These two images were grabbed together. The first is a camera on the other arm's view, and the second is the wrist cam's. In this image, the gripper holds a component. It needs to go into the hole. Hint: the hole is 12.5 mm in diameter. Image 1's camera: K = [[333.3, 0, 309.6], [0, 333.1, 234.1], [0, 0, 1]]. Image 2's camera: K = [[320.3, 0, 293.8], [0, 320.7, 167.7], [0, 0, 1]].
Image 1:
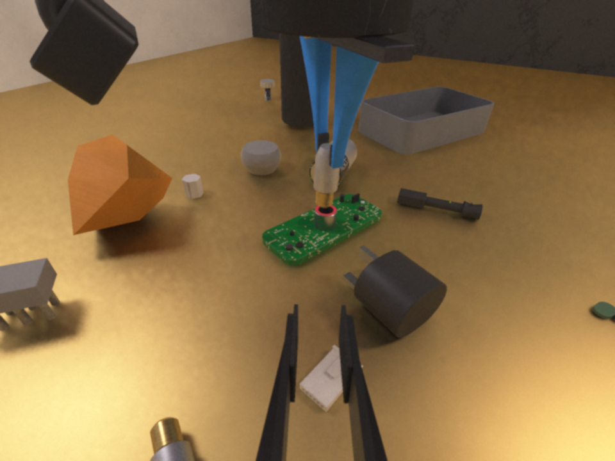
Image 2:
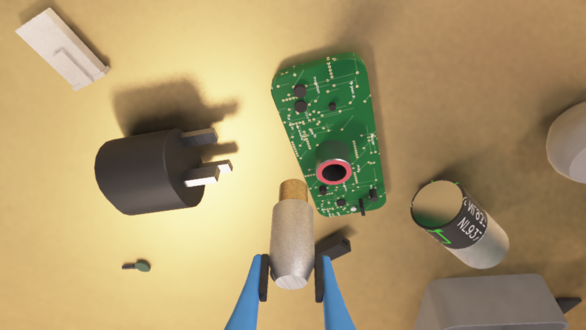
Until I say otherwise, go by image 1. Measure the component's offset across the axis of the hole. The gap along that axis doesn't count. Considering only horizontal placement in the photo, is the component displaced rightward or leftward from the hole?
It's displaced leftward.
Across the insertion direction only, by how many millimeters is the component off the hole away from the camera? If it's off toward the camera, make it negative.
-23.6 mm
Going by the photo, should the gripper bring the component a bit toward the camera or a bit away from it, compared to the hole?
A bit away from the camera, 23.6 mm.
